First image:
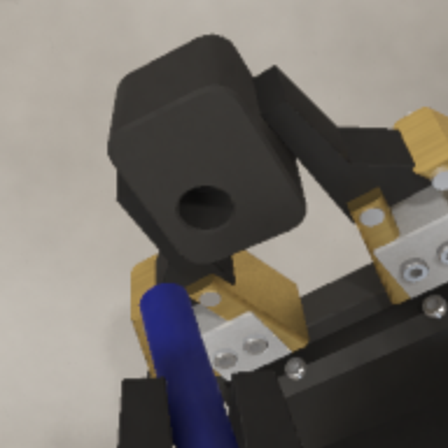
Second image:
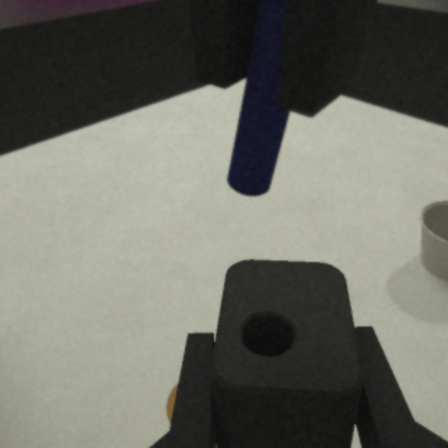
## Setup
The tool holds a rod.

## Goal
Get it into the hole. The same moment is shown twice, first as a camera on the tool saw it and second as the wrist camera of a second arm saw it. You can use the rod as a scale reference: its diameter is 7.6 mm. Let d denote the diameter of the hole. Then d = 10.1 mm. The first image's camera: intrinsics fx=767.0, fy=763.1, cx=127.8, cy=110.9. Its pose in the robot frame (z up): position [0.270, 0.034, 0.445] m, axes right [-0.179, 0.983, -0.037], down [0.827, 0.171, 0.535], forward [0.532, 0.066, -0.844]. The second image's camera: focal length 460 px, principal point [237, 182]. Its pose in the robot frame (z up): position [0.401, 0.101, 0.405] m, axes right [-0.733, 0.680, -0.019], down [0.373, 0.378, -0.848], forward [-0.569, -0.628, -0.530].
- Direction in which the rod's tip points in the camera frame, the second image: [-0.17, 0.79, 0.59]

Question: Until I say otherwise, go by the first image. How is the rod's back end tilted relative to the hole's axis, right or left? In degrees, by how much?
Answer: Right, 13 degrees

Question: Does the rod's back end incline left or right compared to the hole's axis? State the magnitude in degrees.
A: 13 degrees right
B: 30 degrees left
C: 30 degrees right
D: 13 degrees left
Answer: A
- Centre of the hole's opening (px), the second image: [267, 332]

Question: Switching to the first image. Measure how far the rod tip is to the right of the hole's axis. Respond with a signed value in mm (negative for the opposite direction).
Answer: -7.0

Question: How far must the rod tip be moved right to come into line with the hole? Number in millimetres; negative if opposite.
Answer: 7.0
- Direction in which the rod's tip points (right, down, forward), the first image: [-0.16, -0.49, 0.86]
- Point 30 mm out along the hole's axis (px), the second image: [271, 195]
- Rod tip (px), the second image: [248, 184]
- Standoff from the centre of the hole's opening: 28.0 mm
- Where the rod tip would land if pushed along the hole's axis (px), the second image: [248, 305]
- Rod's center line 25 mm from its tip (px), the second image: [280, 43]

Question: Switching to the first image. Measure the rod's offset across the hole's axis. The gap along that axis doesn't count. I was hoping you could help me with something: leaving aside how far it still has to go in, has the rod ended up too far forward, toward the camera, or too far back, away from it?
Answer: forward
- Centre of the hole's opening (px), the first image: [205, 209]
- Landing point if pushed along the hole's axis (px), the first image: [167, 191]
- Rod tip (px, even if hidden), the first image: [163, 300]

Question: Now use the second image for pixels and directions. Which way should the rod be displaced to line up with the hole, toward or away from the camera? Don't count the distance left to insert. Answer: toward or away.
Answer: toward

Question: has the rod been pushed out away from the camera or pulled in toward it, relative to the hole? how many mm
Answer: pushed out away from the camera, 7.1 mm

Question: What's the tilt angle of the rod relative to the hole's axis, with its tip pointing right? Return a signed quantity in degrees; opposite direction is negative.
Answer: -11
